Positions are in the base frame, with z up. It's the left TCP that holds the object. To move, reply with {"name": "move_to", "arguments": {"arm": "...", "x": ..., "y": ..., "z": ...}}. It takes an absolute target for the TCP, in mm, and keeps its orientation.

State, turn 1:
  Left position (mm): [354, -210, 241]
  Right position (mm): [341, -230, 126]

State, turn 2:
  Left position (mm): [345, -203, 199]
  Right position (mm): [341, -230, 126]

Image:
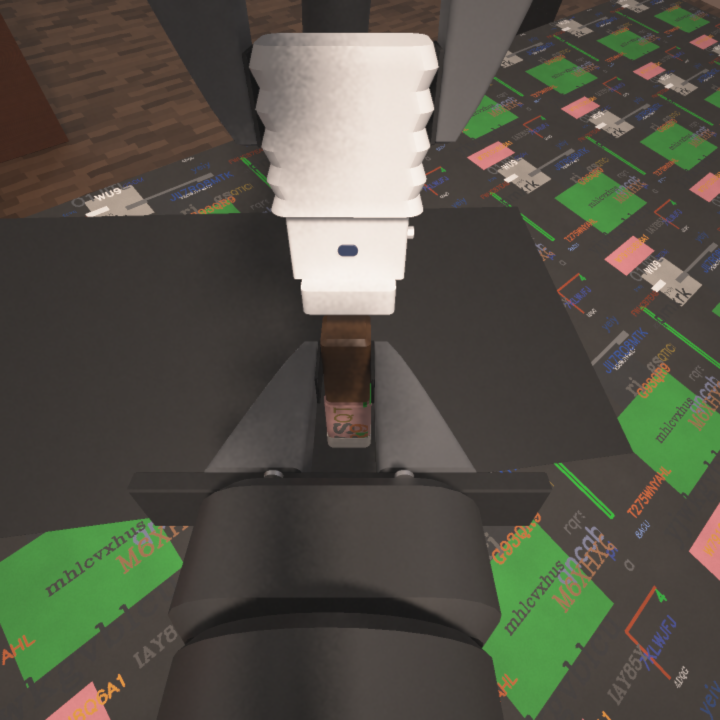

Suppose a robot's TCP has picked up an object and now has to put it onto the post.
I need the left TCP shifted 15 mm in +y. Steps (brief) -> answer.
Now at [345, -203, 199]
Move by [0, 15, 0]
x: 345 + 0 = 345
y: -203 + 15 = -188
z: 199 + 0 = 199
Answer: {"name": "move_to", "arguments": {"arm": "left", "x": 345, "y": -188, "z": 199}}
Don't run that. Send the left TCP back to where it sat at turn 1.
{"name": "move_to", "arguments": {"arm": "left", "x": 354, "y": -210, "z": 241}}
